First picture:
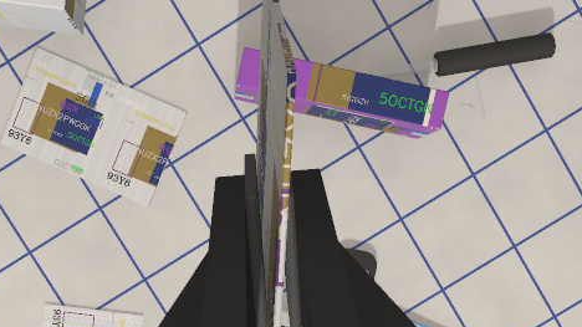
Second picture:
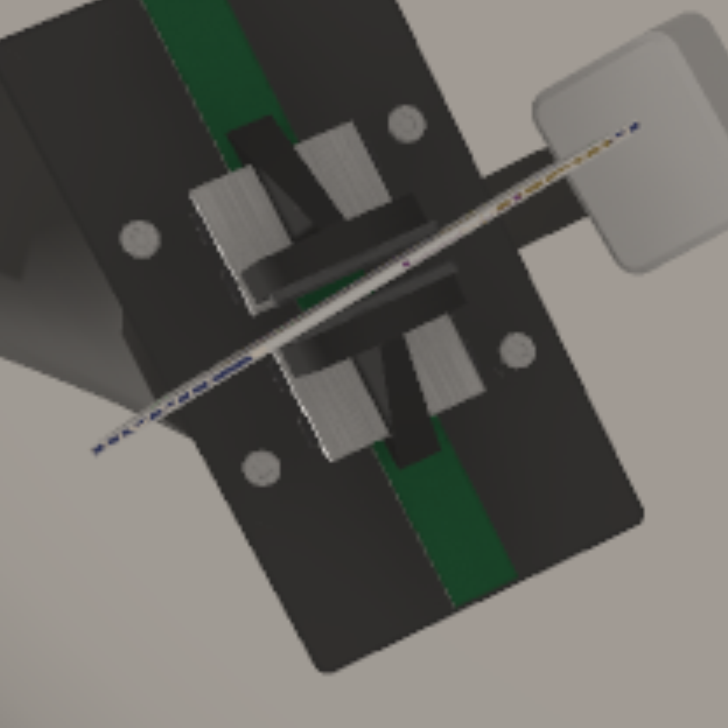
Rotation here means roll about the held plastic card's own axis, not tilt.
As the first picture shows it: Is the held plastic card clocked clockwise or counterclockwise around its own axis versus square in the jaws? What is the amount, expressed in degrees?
Clockwise, 6.7°

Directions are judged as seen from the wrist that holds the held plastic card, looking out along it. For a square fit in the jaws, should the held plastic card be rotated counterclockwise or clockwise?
Counterclockwise

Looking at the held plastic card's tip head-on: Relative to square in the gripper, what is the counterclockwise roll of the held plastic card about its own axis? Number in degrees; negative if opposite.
6.7
